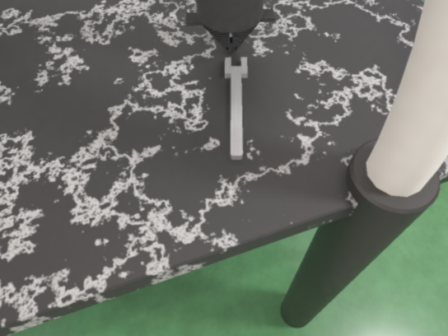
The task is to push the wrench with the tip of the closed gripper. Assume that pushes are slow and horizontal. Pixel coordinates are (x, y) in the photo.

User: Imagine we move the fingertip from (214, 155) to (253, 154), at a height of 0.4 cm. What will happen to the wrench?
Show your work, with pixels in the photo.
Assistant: In the photo, it goes mostly right.
The center of mass is at (236, 99).
The push's line passes below the center of mass.
Pushing right, below the center of mass, turns it counterclockwise.
Answer: It slides, and turns counterclockwise by about 15° (seen from above).
